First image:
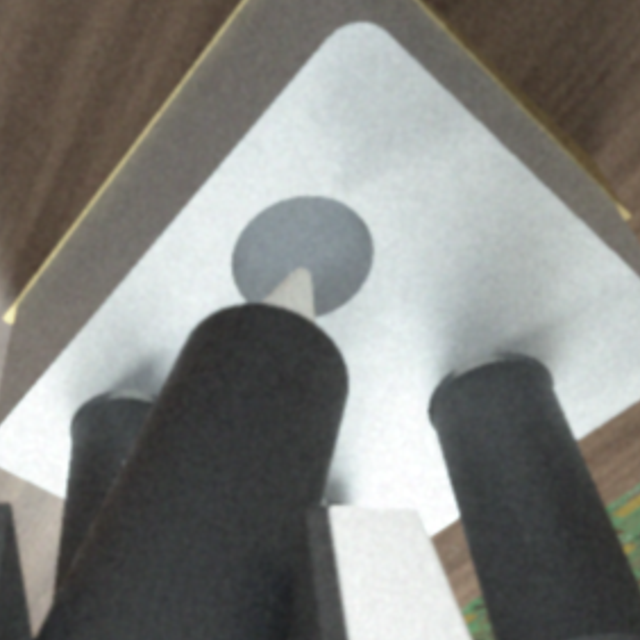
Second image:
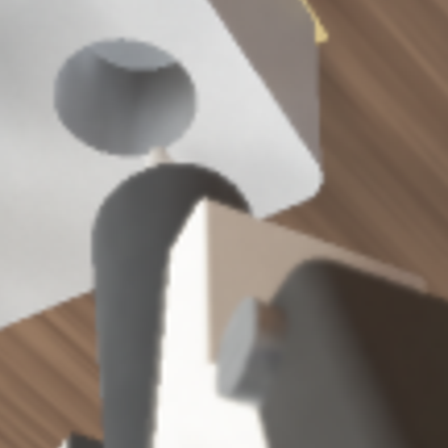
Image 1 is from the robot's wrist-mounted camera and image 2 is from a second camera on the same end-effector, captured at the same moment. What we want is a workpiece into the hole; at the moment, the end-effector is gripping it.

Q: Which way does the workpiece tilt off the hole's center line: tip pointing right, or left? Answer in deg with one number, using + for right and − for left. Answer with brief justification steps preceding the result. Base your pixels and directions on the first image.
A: Tip at (301, 276)
30 mm back along its center line: (230, 466)
If it were straight, that would be at (336, 493)
The difference has a component of 99.4 px left
At about 12.73 px/mm, that's 99.4 / 12.73 = 7.8 mm
Its tail end leans asin(7.8 / 30) = 15° that way, so its tip points right
Answer: 15

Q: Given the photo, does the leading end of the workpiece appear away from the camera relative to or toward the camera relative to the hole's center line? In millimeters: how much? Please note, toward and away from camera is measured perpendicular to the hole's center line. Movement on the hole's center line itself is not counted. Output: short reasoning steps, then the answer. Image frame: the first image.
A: The first image: tip at (301, 276), hole at (302, 261)
The second image: tip at (158, 155), hole at (125, 99)
Let g be the gap along the axis, d the offset away from the first image's camera, and s the offset to the right in the first image
s ≈ -0.3 mm
In the first image it looks 1.4 mm out along the axis: 0.55 g + 0.84 d = 1.4
In the second image it looks 4.4 mm across the axis (right is positive): -1.0 d + 0.03 s = 4.4
Solving: g = 9.3 mm, d = -4.4 mm
Answer: 4.4 mm toward

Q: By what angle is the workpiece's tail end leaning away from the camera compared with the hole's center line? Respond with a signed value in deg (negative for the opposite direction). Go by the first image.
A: -7
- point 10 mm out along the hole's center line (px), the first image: (310, 315)
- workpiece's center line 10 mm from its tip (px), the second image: (166, 198)
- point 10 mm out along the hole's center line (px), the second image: (115, 156)
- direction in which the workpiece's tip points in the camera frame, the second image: [-0.14, -0.30, 0.94]
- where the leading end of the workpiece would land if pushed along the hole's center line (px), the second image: (165, 102)
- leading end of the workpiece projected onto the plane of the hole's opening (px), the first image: (293, 227)

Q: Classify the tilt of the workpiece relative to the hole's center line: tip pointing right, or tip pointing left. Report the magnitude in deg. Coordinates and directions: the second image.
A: 7° left
